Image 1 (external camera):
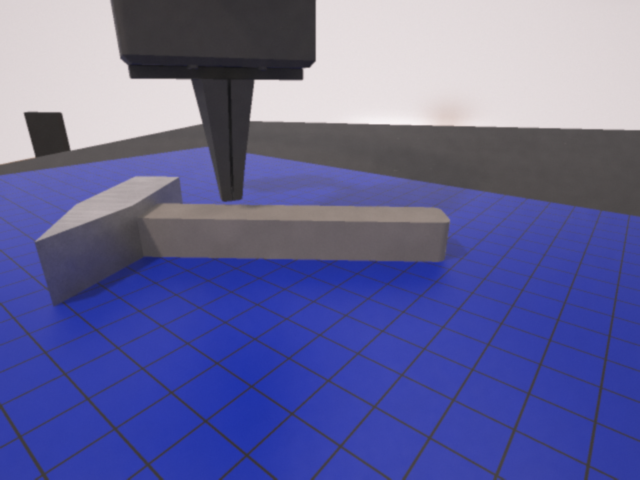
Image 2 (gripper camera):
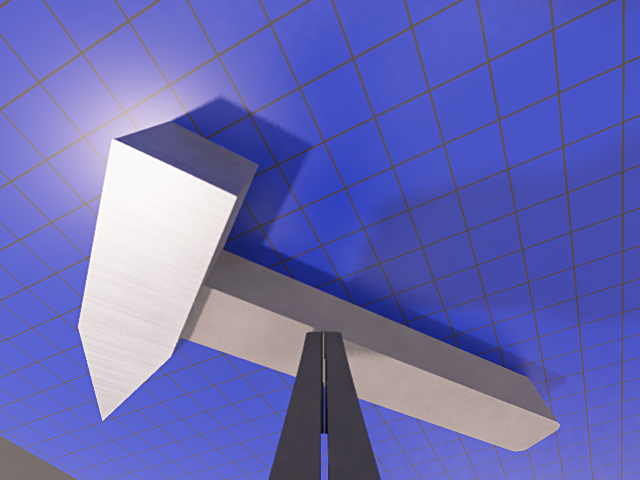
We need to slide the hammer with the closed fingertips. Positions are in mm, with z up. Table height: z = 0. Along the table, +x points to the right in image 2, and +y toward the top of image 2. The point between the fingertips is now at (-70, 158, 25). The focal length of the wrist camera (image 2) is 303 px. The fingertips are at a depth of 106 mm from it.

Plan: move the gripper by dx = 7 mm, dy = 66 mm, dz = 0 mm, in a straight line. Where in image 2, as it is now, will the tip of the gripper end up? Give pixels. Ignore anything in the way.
(356, 142)

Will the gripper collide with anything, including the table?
No.

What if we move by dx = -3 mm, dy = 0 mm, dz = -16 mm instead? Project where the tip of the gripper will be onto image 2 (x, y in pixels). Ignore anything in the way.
(315, 305)

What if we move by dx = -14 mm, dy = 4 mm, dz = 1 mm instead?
(283, 329)

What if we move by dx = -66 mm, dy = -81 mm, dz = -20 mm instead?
(199, 414)

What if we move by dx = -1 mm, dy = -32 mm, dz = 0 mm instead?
(320, 392)
